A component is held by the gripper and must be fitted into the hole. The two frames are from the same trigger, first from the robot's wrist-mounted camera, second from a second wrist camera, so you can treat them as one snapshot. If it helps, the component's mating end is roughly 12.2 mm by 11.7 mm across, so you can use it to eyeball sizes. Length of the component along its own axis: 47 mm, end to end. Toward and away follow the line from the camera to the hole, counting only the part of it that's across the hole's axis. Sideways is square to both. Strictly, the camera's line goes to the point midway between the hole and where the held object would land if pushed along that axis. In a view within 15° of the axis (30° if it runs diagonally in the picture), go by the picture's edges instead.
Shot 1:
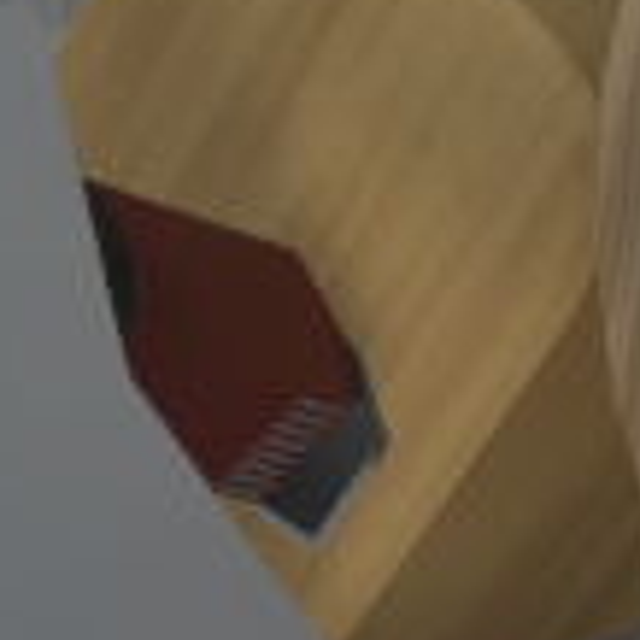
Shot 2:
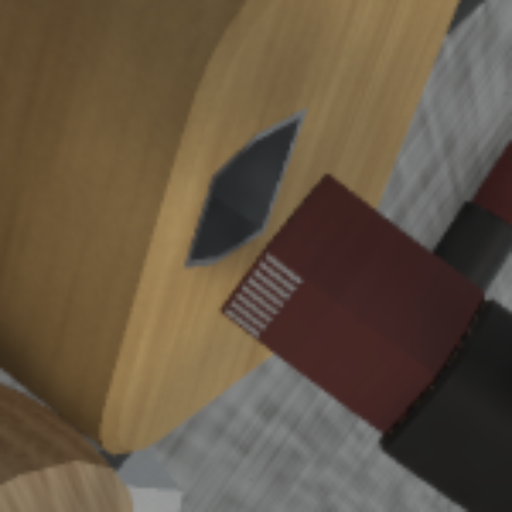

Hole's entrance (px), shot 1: (295, 421)
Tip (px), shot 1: (271, 387)
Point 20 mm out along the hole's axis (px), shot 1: (25, 456)
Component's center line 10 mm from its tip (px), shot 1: (145, 350)
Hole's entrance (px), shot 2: (242, 195)
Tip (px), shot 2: (268, 247)
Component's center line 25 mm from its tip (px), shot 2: (500, 420)
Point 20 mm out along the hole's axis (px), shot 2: (435, 320)
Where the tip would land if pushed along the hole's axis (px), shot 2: (234, 224)
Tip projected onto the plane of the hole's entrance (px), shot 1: (317, 381)
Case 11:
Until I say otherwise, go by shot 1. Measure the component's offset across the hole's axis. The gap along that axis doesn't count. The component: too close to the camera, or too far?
Too close
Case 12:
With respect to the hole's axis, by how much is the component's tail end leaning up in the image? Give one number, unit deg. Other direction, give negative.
+17.6
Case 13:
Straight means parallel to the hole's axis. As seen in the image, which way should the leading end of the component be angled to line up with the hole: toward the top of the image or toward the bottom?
top
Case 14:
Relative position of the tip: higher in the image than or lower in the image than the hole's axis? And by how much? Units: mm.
Higher, 2 mm
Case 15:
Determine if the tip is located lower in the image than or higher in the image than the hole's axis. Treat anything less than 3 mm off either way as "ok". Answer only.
ok
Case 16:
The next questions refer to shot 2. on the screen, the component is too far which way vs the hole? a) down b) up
a
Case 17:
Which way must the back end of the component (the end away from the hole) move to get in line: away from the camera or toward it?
Toward it
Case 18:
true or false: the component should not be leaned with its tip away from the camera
false
